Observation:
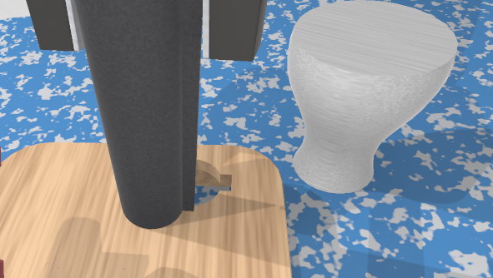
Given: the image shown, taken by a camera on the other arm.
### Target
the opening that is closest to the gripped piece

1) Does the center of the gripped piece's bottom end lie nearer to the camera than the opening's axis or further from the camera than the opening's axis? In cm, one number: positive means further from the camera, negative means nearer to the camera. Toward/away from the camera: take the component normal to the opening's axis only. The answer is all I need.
-0.9
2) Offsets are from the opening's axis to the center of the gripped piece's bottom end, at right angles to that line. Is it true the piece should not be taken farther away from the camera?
No
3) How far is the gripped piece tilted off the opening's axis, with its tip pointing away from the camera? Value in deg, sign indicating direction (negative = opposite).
9
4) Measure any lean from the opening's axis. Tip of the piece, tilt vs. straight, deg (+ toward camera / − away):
-9°
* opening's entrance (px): [188, 181]
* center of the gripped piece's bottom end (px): [153, 201]
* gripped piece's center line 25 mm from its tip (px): [147, 155]
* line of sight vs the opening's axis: 44 degrees
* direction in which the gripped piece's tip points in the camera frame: [0.02, 0.54, 0.84]
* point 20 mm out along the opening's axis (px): [186, 138]
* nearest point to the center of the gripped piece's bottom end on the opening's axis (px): [188, 178]
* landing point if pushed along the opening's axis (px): [153, 205]
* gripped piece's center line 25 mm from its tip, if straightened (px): [144, 146]
